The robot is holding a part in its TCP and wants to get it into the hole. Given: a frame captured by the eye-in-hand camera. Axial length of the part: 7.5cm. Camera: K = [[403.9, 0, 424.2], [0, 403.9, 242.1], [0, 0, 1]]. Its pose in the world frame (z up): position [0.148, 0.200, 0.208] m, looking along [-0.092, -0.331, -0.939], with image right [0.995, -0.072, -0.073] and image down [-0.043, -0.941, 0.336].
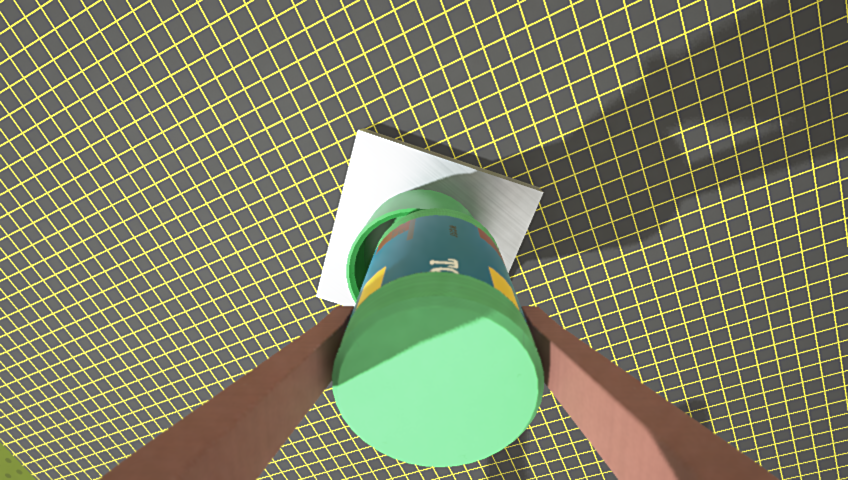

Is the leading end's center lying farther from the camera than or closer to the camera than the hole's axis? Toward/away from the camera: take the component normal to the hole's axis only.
closer

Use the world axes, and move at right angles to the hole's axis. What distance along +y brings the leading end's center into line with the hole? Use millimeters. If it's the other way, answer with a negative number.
-4.9

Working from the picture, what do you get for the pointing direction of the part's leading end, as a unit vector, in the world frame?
[-0.04, 0.03, -1.00]

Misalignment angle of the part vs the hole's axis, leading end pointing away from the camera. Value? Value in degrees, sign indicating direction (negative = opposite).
-1

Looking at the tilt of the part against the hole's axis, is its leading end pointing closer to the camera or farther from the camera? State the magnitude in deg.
closer, 1°

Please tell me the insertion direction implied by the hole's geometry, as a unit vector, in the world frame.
[0.00, 0.00, -1.00]

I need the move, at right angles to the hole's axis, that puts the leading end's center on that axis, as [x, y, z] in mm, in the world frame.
[-9.8, -4.9, 0.0]

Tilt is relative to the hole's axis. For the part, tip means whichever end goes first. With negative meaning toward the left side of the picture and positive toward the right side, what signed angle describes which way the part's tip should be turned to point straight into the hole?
+3°

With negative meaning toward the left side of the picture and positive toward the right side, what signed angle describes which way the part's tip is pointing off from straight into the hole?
-3°
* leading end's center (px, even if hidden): [437, 268]
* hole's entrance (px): [415, 277]
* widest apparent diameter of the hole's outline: 126 px
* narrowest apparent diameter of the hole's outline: 114 px
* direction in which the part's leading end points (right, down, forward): [0.03, -0.37, 0.93]
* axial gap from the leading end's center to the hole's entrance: 2.6 mm
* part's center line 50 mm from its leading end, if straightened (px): [429, 332]
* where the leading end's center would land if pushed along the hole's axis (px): [437, 265]
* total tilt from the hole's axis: 3°
